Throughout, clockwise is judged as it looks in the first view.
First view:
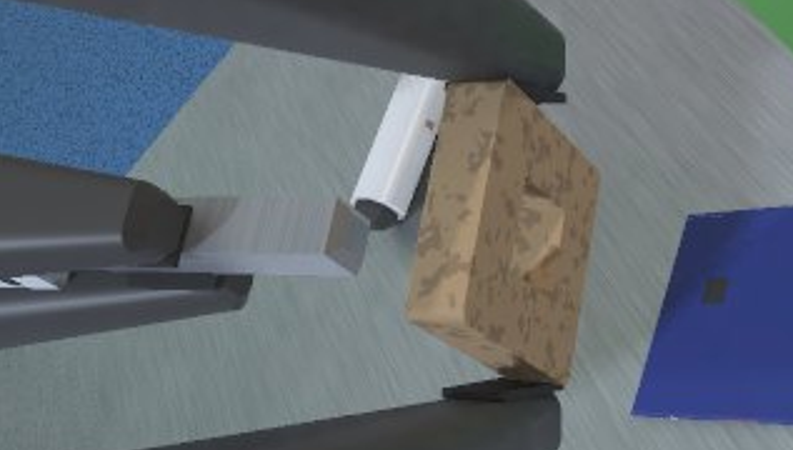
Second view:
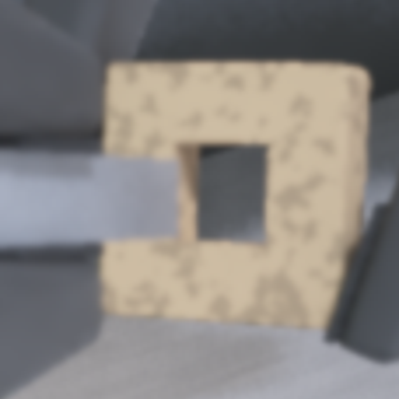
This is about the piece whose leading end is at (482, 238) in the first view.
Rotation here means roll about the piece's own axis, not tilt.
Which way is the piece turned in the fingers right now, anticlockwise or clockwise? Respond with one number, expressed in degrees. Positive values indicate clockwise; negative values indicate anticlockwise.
20
